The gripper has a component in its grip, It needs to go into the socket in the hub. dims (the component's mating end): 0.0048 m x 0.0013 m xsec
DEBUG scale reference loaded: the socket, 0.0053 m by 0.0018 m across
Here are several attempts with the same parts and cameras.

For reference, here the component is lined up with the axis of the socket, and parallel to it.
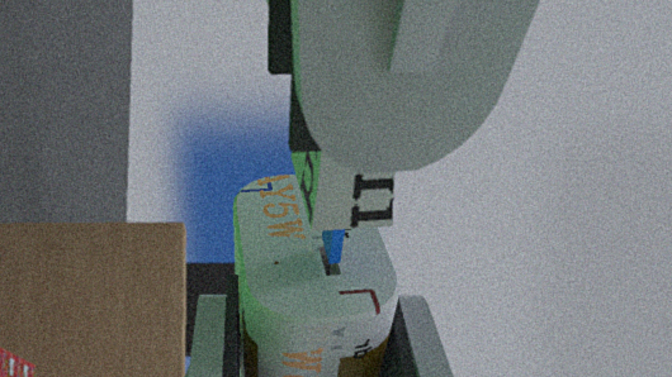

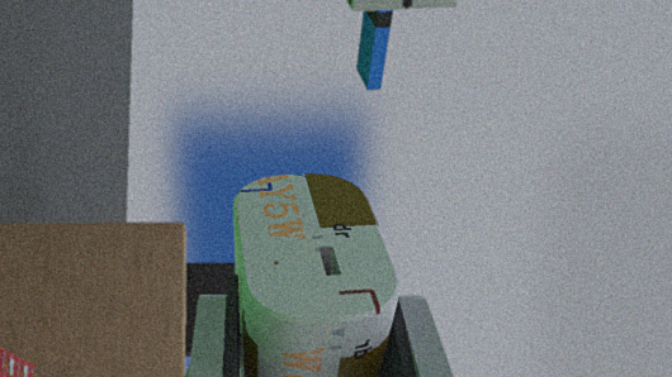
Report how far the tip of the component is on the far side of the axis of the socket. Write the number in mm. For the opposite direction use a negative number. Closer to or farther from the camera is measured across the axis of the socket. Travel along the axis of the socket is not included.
2.8
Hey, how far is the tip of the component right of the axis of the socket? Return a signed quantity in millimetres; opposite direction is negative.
1.5

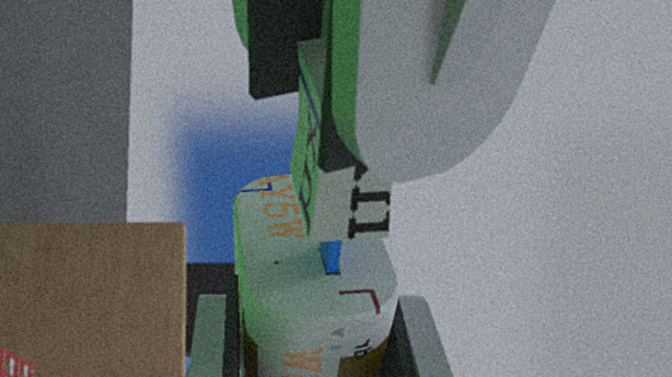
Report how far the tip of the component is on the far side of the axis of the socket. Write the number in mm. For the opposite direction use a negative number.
0.0
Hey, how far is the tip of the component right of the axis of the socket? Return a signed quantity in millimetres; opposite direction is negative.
-0.2

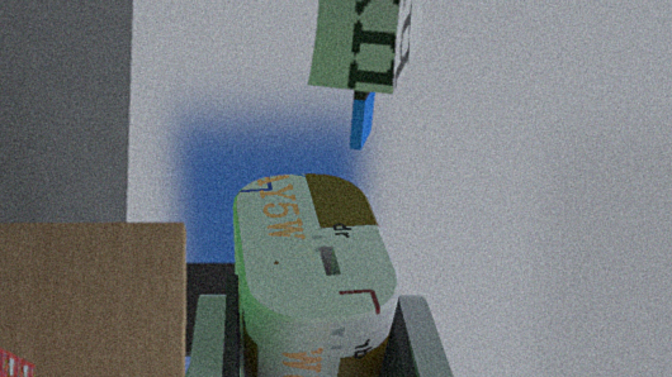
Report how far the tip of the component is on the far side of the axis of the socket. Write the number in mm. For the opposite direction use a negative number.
6.8
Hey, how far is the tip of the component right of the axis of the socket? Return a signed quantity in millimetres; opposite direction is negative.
1.7

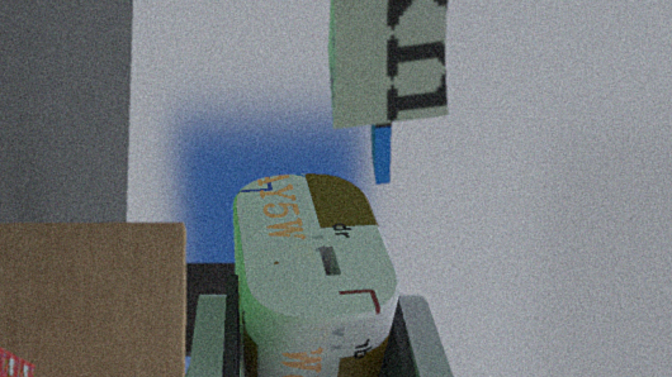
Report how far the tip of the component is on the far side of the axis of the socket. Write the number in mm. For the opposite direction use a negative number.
-5.6
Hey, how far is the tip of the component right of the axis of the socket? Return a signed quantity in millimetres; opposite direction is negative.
3.8

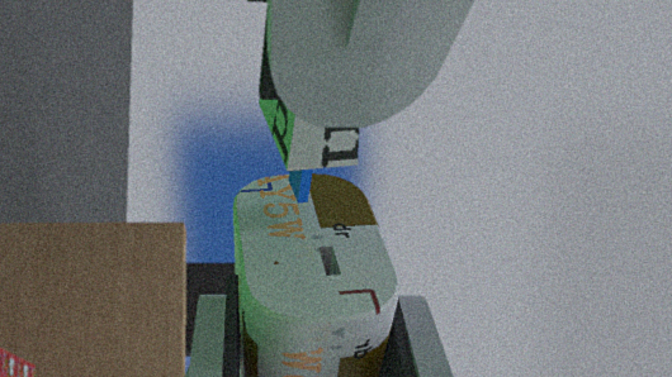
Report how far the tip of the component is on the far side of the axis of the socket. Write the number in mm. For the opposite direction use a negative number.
10.2
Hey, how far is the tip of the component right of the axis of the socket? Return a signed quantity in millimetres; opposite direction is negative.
-4.6

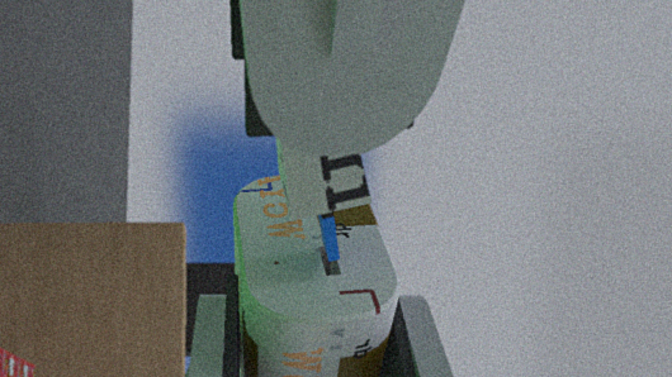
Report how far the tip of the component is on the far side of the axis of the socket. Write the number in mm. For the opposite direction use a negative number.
0.0
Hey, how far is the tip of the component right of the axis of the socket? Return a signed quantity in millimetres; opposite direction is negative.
0.1

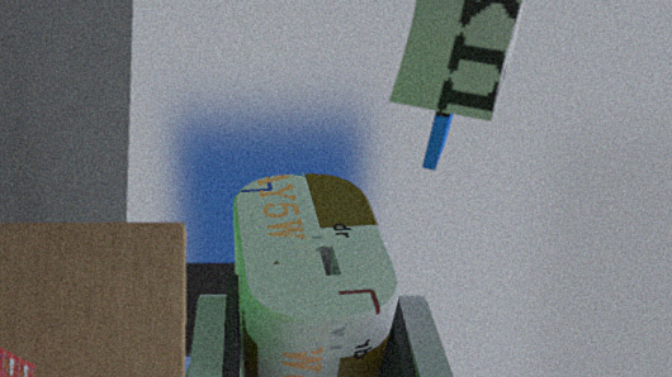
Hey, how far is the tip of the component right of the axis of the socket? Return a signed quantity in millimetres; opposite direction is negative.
8.7
